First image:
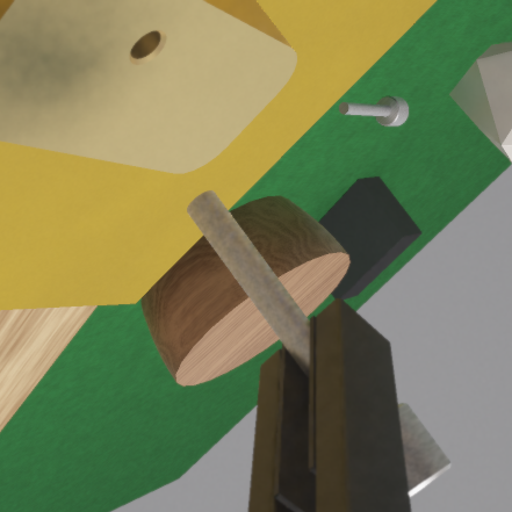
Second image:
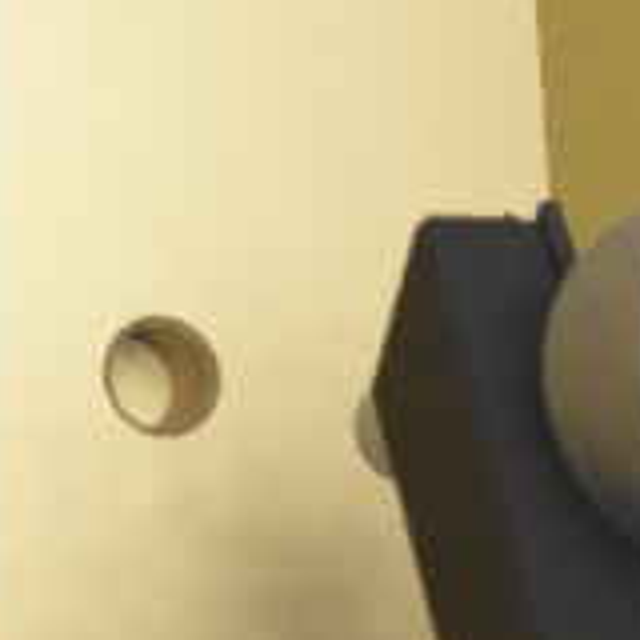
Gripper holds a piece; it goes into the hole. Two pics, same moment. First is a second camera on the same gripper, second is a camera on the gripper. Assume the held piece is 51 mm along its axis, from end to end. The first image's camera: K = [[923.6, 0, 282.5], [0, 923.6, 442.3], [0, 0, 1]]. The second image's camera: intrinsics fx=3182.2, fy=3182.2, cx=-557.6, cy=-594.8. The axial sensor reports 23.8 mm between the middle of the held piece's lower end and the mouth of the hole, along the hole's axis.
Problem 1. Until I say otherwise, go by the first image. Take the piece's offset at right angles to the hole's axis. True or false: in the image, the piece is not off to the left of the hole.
False
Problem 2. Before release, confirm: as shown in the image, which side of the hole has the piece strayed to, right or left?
Left
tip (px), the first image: (200, 202)
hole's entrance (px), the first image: (148, 47)
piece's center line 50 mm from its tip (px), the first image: (410, 488)
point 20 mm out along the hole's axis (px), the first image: (226, 153)
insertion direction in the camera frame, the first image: [-0.58, -0.81, 0.12]
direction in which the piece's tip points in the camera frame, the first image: [-0.58, -0.81, 0.12]
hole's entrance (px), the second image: (161, 376)
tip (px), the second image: (404, 430)
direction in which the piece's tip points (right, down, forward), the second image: [0.00, 0.34, 0.94]
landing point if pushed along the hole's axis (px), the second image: (280, 447)
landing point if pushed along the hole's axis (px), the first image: (107, 75)
